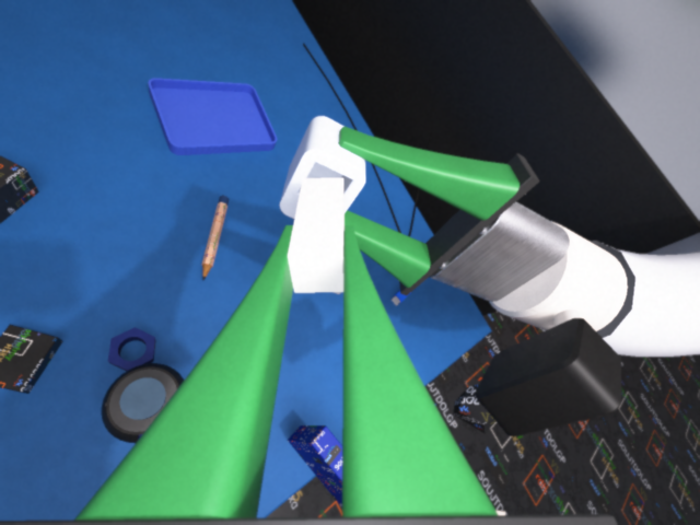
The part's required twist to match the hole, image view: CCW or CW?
CW

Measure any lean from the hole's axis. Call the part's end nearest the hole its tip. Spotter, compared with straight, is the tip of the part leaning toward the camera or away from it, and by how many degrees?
Away from the camera, 6°

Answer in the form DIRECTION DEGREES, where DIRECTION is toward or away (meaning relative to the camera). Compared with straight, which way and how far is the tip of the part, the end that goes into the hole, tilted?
away 6
